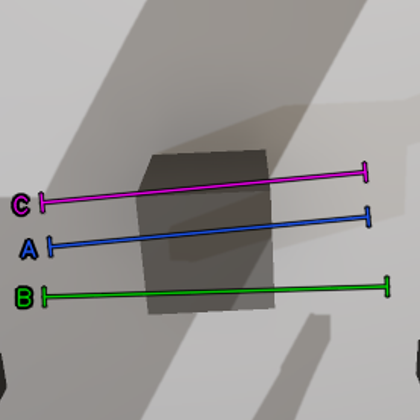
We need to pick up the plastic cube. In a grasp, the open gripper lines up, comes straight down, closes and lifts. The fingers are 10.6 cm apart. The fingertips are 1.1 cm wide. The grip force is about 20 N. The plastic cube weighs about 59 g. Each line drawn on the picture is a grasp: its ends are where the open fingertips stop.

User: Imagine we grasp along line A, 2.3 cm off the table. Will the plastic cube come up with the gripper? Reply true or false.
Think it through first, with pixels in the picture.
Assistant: Open fingertips: [50, 246] and [368, 216]
Way in: clear.
The fingers overlap it by 1.7 cm from their tips.
Width at the pads: 4.0 cm
Once gripped, the pads press on it head-on.
Weight: about 59 g
Center of mass: [210, 227], 0.0 cm horizontally from the middle of where it's gripped
The pads can hold that.
Answer: true
